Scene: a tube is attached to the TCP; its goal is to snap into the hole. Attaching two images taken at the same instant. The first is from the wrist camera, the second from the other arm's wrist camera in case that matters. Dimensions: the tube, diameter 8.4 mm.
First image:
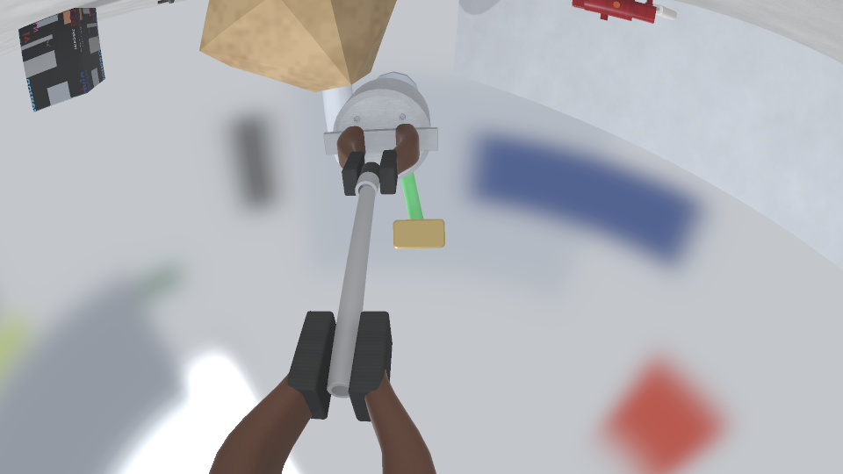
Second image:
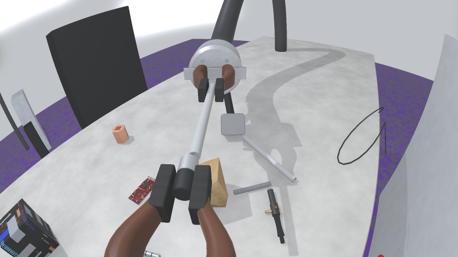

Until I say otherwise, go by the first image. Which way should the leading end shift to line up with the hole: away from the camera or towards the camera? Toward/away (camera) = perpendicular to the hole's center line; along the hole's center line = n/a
Away

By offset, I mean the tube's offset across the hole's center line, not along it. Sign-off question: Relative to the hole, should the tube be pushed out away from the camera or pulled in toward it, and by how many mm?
Out away from the camera, 3.3 mm

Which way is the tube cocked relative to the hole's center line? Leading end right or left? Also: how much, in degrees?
Left, 3°

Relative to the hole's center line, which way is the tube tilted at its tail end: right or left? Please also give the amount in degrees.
Right, 3°

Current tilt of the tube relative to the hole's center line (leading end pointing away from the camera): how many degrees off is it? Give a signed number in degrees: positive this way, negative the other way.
0
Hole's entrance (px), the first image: [366, 191]
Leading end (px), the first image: [367, 193]
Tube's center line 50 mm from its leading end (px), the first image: [359, 249]
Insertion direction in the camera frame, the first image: [0.00, -0.55, 0.83]
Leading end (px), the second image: [194, 156]
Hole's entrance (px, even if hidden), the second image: [189, 161]
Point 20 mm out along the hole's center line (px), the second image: [193, 142]
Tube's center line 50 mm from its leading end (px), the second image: [204, 117]
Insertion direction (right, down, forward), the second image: [0.00, 0.56, -0.83]
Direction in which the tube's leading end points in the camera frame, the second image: [-0.04, 0.58, -0.81]
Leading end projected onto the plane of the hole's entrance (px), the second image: [193, 164]
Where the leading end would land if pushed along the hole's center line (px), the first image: [369, 186]

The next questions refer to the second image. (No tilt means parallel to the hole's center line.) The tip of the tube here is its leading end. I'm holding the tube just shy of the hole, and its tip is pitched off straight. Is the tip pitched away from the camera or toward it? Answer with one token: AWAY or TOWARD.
AWAY

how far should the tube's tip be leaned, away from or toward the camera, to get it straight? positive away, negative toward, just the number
-2°
